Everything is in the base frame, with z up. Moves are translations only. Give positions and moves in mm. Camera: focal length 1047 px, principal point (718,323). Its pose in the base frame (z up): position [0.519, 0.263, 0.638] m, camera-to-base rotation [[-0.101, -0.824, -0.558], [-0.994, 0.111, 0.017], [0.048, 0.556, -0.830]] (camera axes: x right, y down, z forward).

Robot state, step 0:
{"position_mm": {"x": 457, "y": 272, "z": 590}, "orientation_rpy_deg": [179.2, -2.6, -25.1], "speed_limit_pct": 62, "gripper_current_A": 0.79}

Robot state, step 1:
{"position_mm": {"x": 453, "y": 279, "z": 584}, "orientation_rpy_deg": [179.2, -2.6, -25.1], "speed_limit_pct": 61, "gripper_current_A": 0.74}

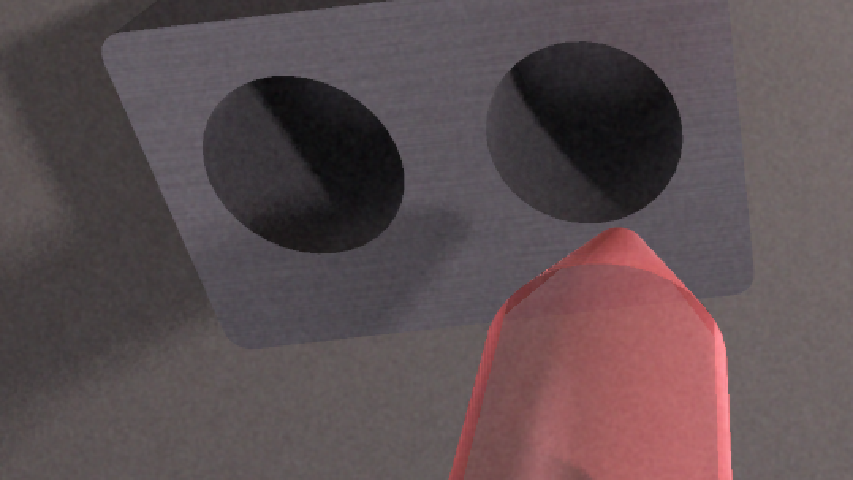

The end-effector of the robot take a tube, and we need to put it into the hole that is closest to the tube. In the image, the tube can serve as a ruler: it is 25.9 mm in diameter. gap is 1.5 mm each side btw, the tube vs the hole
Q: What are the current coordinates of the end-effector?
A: {"x": 453, "y": 279, "z": 584}

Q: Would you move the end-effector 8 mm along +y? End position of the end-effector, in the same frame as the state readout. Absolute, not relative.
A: {"x": 453, "y": 287, "z": 584}
